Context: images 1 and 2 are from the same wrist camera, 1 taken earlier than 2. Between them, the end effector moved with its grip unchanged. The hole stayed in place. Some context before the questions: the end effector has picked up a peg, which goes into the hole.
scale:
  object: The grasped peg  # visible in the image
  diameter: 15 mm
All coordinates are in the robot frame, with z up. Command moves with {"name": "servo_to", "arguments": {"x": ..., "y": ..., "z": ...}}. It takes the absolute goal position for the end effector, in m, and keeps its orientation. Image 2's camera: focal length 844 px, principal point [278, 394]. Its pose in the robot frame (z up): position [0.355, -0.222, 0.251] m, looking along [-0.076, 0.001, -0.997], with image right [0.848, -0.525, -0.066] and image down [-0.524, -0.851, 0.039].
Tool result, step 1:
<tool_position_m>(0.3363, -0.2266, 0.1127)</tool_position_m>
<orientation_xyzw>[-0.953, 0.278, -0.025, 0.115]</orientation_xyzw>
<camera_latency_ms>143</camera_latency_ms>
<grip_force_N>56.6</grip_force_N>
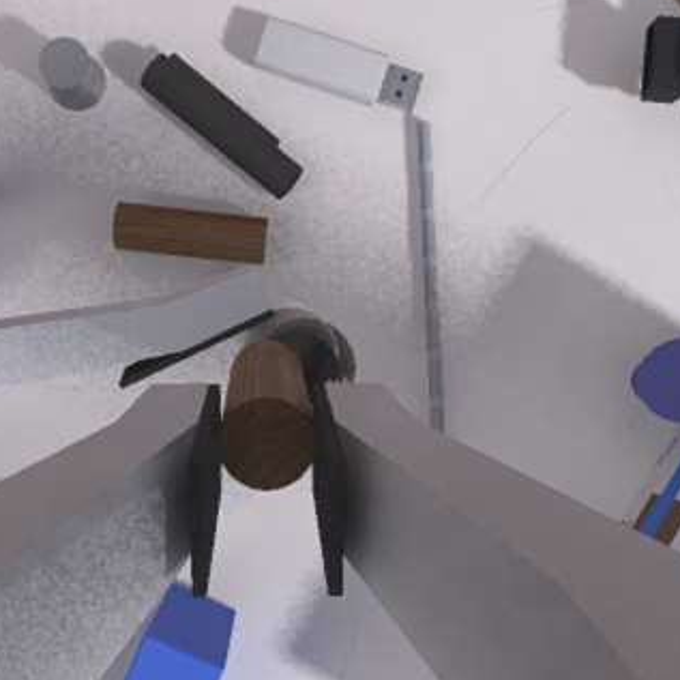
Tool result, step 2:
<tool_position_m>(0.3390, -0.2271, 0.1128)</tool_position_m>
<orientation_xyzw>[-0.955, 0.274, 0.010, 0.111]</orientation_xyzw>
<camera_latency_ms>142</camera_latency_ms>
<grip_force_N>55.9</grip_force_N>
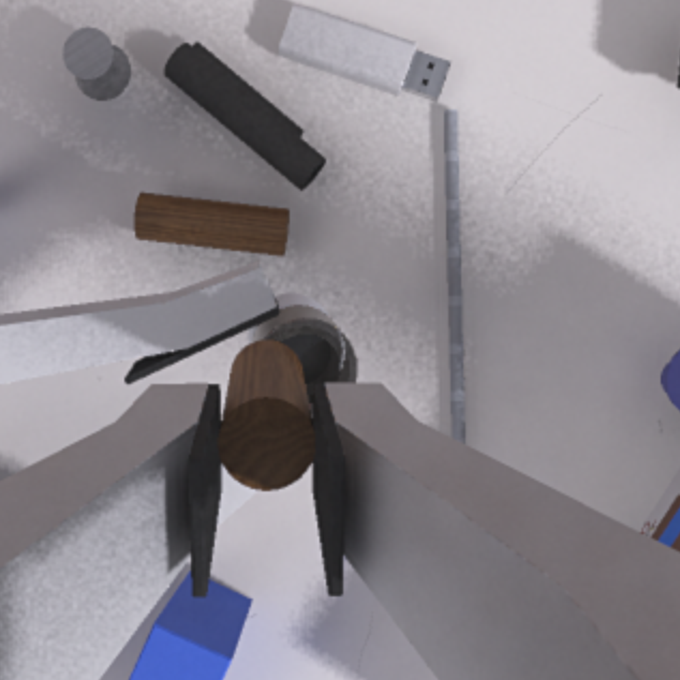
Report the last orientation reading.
[-0.955, 0.274, 0.010, 0.111]
